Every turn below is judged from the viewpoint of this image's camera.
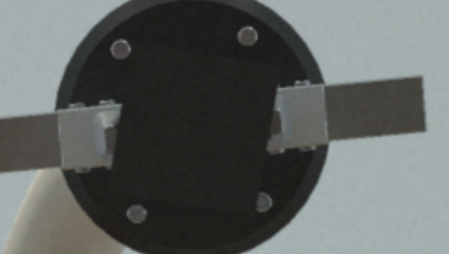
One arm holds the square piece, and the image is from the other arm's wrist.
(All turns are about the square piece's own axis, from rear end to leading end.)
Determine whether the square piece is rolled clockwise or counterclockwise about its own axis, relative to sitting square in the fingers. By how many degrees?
15° clockwise

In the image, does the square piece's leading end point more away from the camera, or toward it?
Toward

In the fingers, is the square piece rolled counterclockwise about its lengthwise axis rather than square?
No
